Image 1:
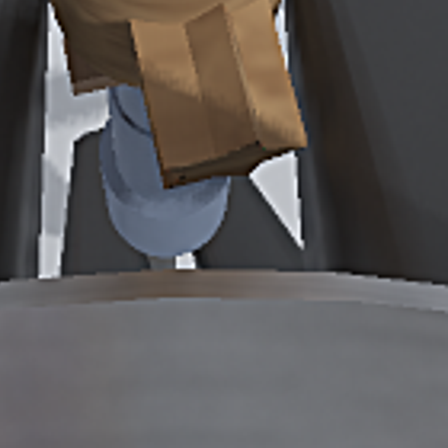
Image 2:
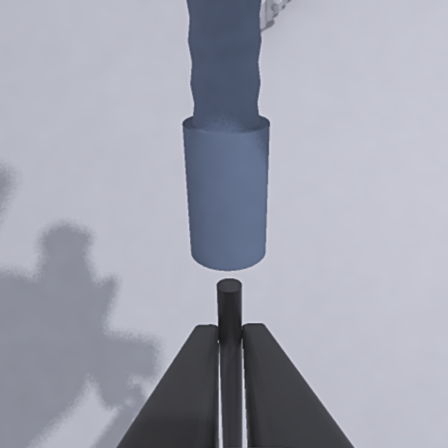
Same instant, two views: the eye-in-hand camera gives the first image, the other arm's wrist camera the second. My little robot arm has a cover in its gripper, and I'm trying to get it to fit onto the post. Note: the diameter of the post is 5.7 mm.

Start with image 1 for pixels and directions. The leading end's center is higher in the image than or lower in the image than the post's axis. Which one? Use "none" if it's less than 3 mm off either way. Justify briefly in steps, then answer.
Leading end at x=166, y=196, post at x=136, y=104
Gap along the axis ≈ 16.5 mm
Pushed straight on, it lands at x=167, y=224
Its miss has a component of 119.7 px toward the bottom of the picture
Scale that way ≈ 8.43 px/mm
Offset = 119.7 / 8.43 = 14.2 mm
So: lower
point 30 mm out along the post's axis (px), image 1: x=130, y=32
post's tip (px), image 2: x=229, y=285
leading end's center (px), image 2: x=228, y=252
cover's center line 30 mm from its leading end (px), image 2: x=225, y=62
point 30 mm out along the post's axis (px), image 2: x=226, y=148
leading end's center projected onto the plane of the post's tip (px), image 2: x=230, y=326
